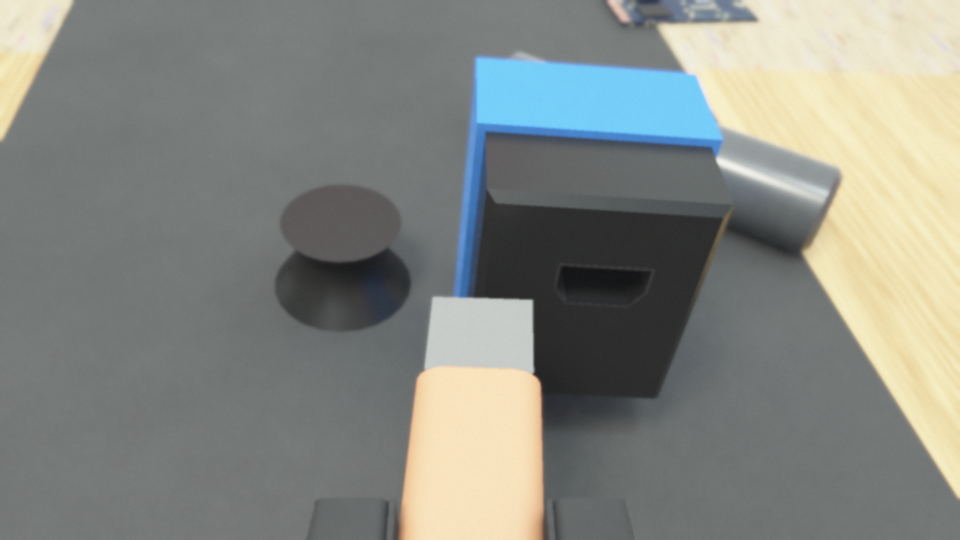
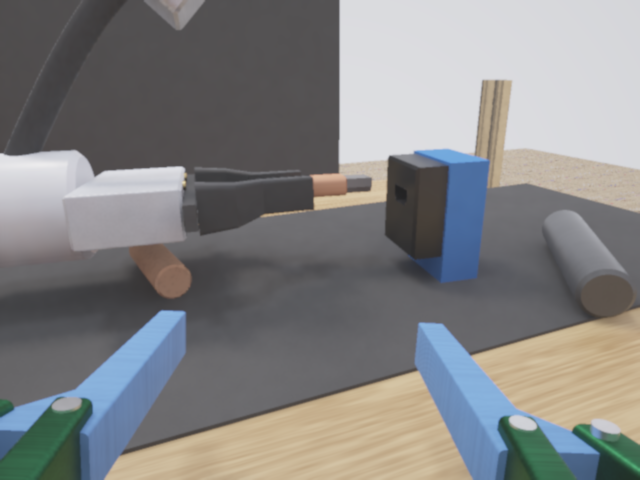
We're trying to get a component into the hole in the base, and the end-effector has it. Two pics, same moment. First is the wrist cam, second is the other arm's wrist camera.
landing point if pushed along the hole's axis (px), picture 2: (386, 181)
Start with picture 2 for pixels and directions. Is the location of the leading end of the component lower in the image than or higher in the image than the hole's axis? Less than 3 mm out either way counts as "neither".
higher
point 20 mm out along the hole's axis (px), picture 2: (366, 197)
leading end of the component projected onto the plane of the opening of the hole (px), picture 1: (481, 267)
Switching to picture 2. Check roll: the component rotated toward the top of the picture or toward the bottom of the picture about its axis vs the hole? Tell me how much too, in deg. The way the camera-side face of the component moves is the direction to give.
5 degrees up
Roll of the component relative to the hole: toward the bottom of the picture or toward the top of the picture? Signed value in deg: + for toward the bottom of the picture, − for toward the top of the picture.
-5
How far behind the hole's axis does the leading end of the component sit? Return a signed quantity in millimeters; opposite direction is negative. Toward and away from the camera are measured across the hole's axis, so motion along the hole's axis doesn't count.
20.0
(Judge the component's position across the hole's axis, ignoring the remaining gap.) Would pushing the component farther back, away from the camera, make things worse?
Yes
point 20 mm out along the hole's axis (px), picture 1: (616, 375)
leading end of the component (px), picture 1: (482, 316)
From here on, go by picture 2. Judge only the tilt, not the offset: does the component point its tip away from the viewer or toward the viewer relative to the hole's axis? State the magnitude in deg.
3 degrees toward
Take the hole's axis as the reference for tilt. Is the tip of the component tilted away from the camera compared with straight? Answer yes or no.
no
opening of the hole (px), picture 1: (601, 286)
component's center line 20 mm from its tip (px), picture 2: (335, 184)
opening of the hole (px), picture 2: (400, 194)
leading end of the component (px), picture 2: (367, 182)
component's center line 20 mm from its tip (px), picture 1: (477, 417)
